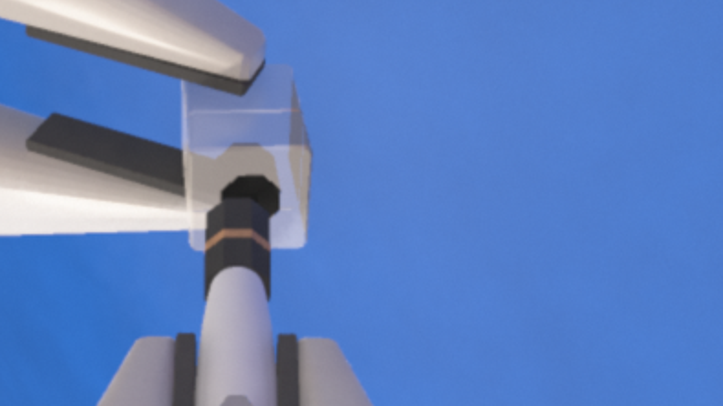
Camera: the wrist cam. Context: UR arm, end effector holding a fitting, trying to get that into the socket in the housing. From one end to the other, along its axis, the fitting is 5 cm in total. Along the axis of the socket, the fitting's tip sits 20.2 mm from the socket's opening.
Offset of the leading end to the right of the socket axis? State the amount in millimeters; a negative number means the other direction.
-1.9

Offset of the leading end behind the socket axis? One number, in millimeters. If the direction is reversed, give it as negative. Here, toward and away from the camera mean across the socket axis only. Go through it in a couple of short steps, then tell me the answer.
Leading end at (237, 221), socket at (250, 200)
Gap along the axis ≈ 20.2 mm
Pushed straight in, it lands at (225, 133)
Its miss has a component of 69.9 px toward the viewer
Scale that way ≈ 6.53 px/mm
Offset = 69.9 / 6.53 = 10.7 mm
So: -10.7

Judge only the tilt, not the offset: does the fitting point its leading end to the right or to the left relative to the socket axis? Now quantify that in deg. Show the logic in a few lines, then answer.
Leading end at (237, 221)
20 mm back along its center line: (236, 348)
If it were straight, that would be at (252, 329)
The difference has a component of 19.0 px to the left
At about 9.62 px/mm, that's 19.0 / 9.62 = 2.0 mm
Its rear end leans asin(2.0 / 20) = 6° that way, so its leading end points to the right
So: right, 6°

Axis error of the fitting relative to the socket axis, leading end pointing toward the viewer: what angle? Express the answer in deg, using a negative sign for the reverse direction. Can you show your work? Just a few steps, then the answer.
If it were straight, the fitting would be seen about 34° from end-on
It's seen about 41° from end-on
Its rear end leans 41 - 34 = 7° away from the viewer, so its leading end points toward the viewer
So: 7
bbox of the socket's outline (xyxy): [220, 174, 280, 226]
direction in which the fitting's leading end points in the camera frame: [-0.01, -0.74, 0.67]
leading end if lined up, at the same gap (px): (264, 291)
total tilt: 9°
